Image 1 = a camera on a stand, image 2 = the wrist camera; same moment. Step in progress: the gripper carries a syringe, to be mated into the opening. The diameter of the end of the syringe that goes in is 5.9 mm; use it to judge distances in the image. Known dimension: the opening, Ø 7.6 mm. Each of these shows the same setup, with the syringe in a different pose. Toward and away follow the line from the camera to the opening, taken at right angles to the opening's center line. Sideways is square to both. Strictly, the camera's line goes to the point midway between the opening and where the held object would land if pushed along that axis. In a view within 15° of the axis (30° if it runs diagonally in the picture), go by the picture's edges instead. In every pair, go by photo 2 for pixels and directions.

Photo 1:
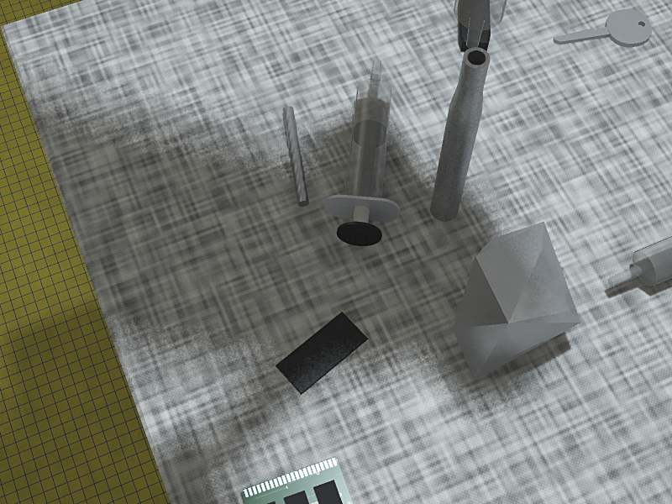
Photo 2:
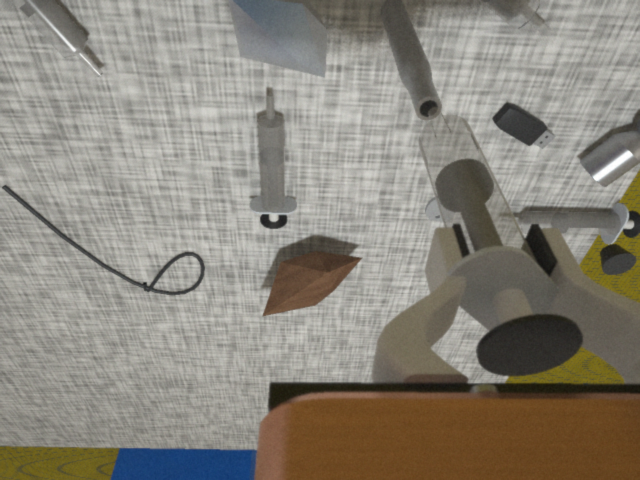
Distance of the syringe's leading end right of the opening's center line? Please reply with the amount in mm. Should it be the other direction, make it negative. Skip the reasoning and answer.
2
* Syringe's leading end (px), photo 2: [434, 112]
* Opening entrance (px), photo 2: [428, 108]

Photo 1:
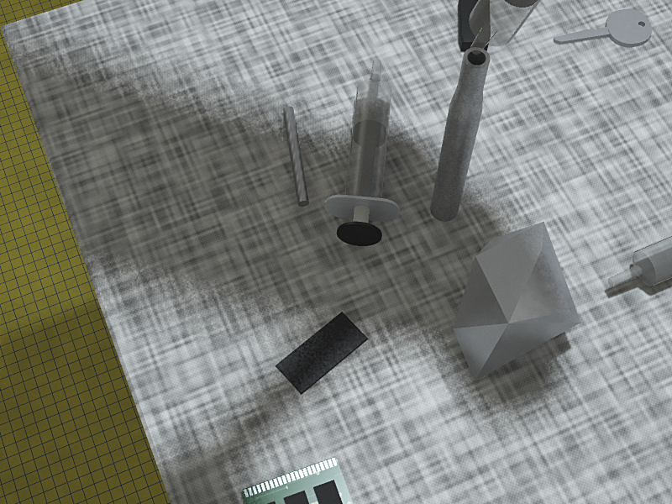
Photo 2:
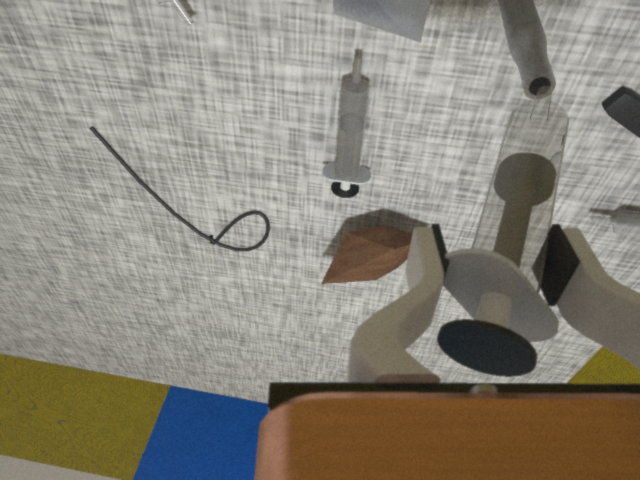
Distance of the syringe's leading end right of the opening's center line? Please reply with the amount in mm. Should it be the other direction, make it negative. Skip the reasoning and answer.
1
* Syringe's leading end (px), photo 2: [545, 91]
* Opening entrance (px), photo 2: [539, 86]

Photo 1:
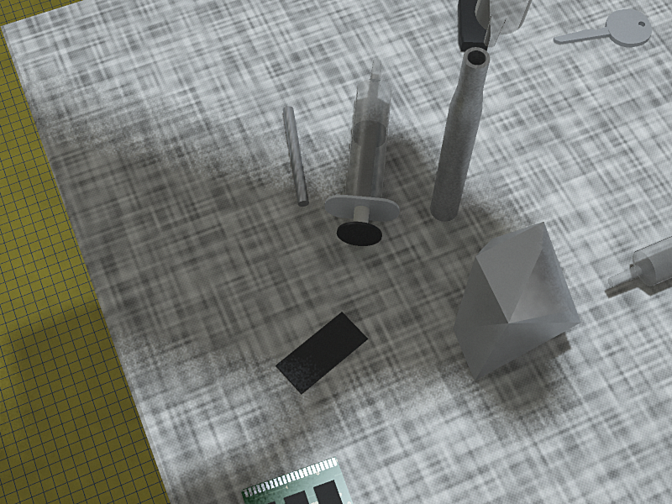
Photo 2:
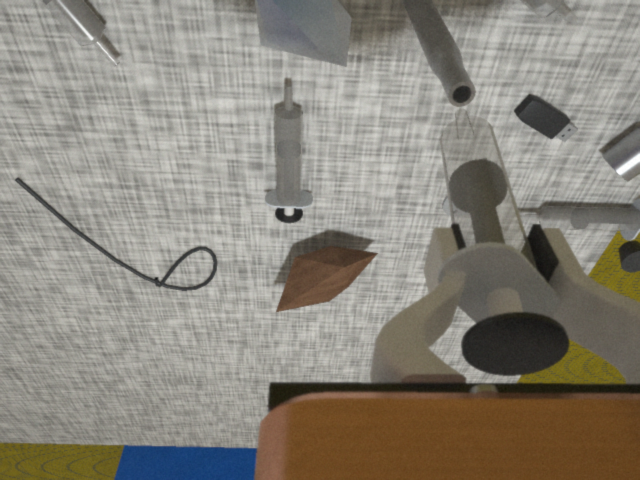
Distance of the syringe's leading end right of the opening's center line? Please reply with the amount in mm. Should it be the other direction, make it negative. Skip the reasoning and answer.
-3
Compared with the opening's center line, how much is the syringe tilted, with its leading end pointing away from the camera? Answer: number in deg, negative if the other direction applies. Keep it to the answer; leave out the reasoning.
4
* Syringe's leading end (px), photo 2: [460, 113]
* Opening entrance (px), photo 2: [461, 94]

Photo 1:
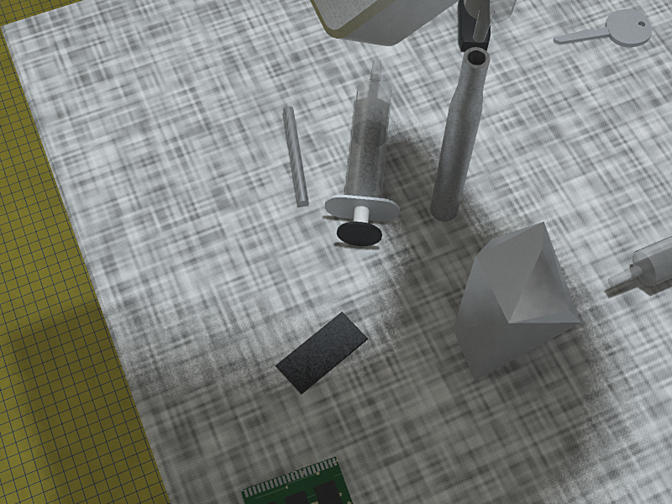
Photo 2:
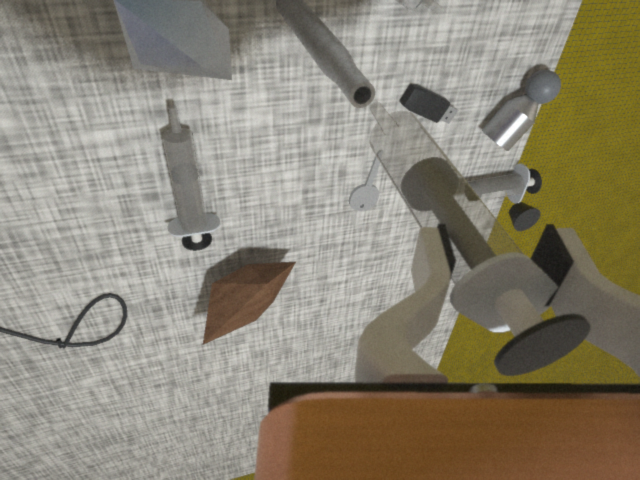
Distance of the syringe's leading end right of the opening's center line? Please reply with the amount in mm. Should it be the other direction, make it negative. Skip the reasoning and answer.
1
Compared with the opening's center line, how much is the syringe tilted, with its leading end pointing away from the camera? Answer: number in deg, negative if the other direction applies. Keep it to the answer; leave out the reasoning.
-2
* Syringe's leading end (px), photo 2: [375, 107]
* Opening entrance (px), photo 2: [362, 95]

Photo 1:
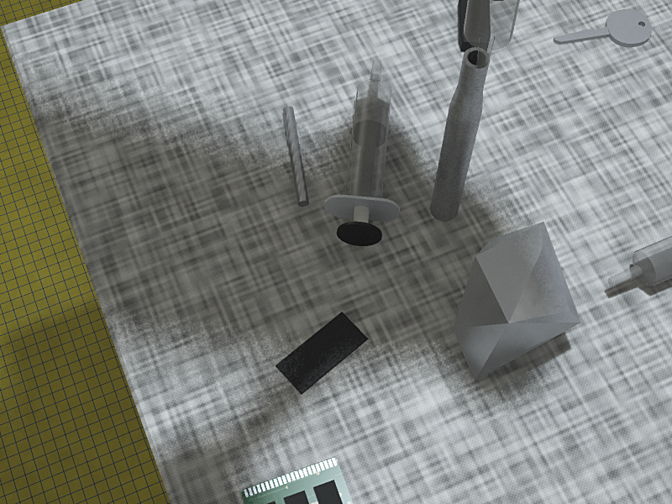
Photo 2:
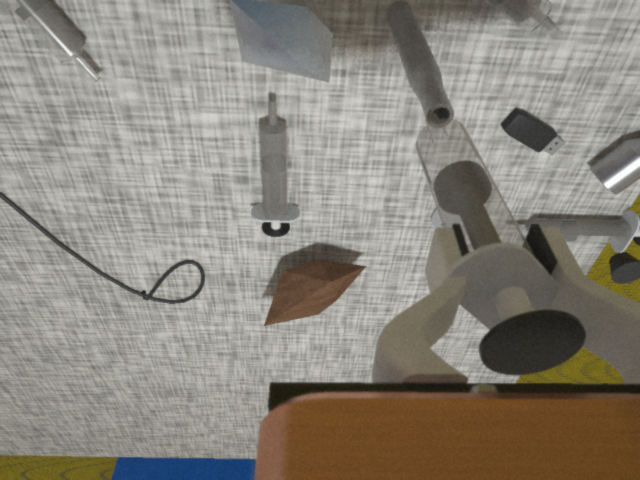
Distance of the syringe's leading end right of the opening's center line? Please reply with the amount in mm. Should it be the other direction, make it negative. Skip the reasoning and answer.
-4
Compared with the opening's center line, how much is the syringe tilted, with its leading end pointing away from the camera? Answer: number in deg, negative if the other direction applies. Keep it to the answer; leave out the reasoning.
1
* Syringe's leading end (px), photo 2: [430, 117]
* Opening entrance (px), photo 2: [440, 115]

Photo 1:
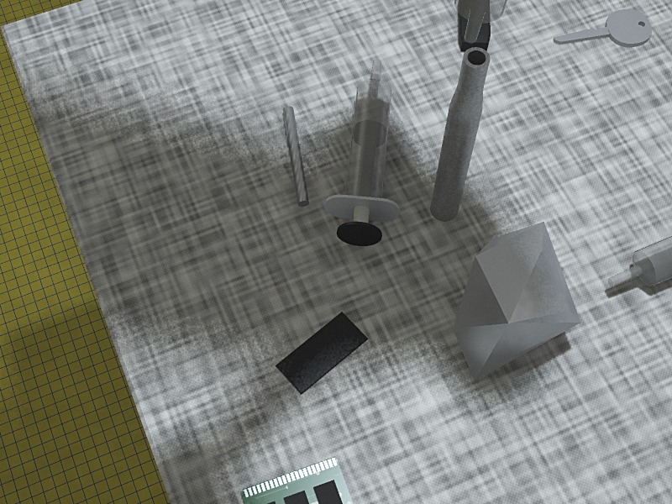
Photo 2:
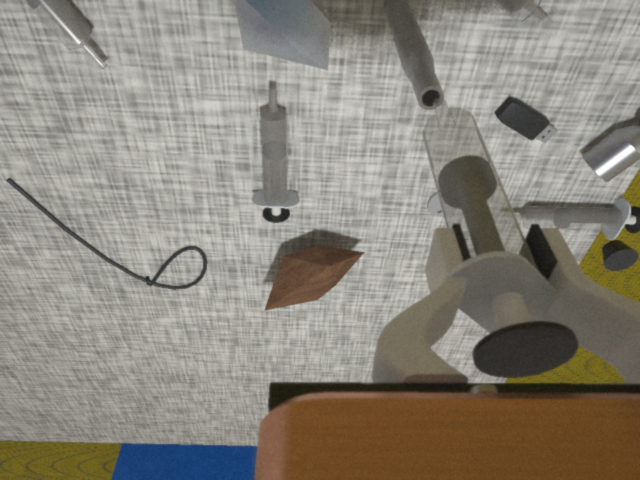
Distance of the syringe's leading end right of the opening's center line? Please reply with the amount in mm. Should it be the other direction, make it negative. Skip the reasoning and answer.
2
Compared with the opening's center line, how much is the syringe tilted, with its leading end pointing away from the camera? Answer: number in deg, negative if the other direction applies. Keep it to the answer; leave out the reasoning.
-3
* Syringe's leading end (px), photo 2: [439, 103]
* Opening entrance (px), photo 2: [430, 98]
